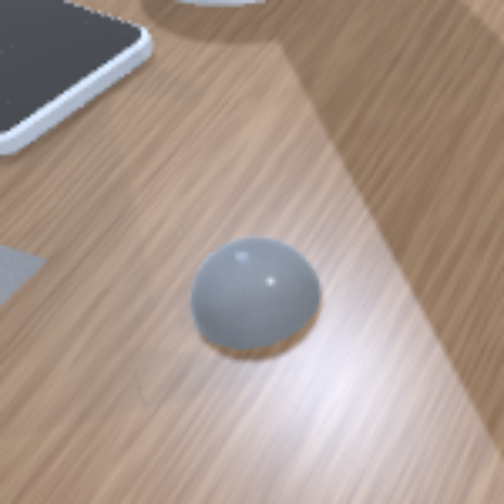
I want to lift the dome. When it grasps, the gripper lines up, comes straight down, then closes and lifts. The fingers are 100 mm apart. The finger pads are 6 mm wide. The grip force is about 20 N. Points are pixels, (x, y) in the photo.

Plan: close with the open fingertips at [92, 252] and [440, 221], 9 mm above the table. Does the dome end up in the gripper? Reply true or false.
false
